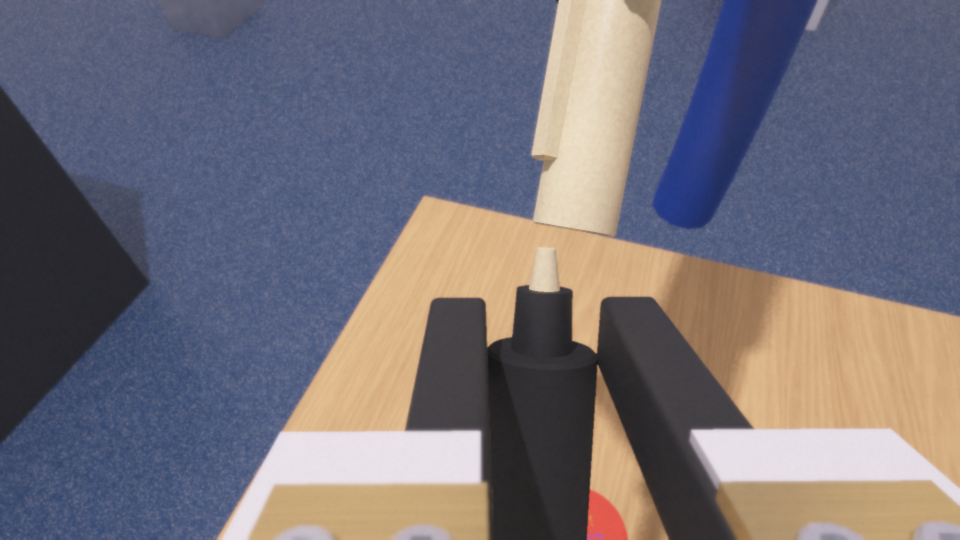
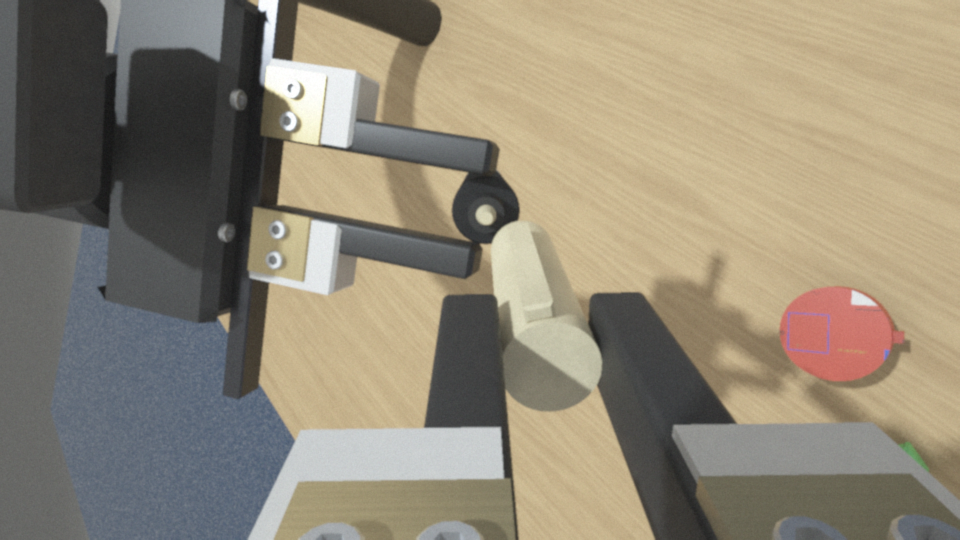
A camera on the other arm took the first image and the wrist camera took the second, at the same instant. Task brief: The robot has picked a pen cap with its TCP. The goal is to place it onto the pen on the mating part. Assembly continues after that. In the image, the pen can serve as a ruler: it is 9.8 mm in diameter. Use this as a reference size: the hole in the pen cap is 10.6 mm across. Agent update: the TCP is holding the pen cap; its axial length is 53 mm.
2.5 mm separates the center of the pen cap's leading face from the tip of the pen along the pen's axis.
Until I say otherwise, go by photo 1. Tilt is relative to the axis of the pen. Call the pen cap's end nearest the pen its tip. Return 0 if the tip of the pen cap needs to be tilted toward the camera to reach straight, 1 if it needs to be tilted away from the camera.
1
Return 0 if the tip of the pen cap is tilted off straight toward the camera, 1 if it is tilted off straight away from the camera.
0
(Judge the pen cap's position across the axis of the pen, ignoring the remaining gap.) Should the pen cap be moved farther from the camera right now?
No
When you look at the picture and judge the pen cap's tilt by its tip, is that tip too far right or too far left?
The tip is too far left.
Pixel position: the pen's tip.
(546, 248)
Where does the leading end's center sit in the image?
(573, 230)
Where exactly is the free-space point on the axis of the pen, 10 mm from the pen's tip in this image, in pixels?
(549, 183)
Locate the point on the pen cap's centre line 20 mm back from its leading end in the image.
(595, 112)
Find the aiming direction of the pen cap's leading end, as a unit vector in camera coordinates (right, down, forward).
[-0.17, 0.98, 0.10]
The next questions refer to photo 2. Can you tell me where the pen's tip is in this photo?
(486, 218)
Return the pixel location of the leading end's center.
(522, 250)
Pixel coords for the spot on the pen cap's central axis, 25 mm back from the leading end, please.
(532, 292)
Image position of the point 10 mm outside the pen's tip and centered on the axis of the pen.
(486, 223)
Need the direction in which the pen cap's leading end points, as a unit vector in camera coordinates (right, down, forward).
[-0.01, -0.35, 0.94]
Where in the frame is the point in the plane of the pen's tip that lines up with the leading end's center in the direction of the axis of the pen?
(521, 248)
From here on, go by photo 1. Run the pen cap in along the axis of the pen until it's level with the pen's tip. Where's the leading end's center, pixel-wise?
(572, 244)
